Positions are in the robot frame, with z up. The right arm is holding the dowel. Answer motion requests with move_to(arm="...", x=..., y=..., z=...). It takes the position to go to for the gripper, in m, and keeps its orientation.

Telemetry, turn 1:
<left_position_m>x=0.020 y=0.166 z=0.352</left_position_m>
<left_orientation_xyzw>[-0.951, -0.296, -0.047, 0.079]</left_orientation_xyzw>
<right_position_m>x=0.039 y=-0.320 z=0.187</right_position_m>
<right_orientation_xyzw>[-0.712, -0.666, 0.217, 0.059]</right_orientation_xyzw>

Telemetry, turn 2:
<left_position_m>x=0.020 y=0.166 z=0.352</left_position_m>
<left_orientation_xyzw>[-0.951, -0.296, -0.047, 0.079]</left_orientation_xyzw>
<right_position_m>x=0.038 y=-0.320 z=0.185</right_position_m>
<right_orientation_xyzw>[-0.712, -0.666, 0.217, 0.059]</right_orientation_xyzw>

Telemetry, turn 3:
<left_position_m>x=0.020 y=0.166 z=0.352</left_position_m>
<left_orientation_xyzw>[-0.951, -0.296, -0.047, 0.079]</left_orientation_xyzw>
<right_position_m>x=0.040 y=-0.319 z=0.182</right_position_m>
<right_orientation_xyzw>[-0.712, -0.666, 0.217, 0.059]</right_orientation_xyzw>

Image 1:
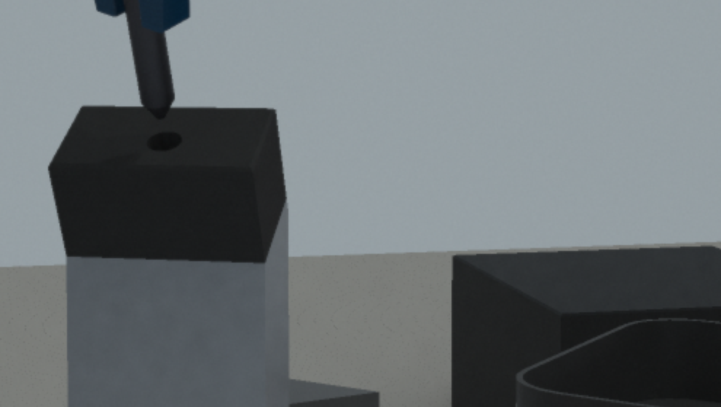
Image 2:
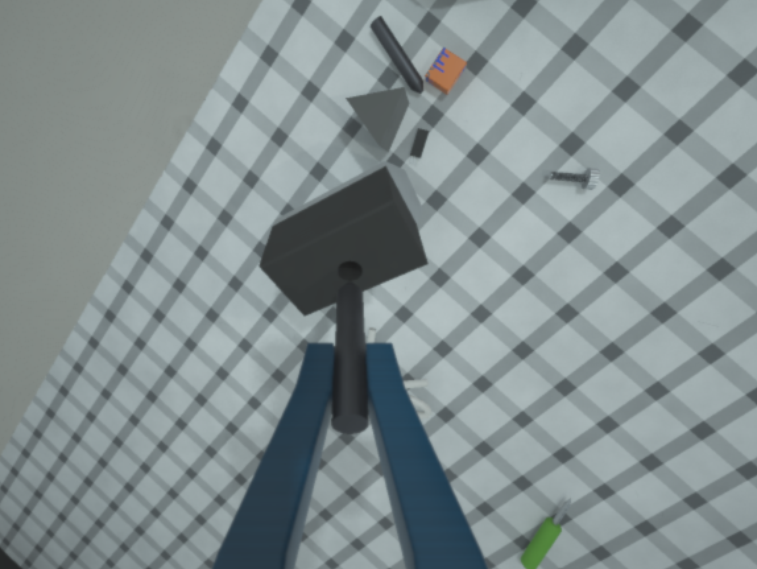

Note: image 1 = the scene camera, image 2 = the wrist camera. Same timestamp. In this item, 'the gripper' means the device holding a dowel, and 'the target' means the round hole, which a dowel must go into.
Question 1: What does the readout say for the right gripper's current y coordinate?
-0.319
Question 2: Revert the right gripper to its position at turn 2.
move_to(arm="right", x=0.038, y=-0.320, z=0.185)
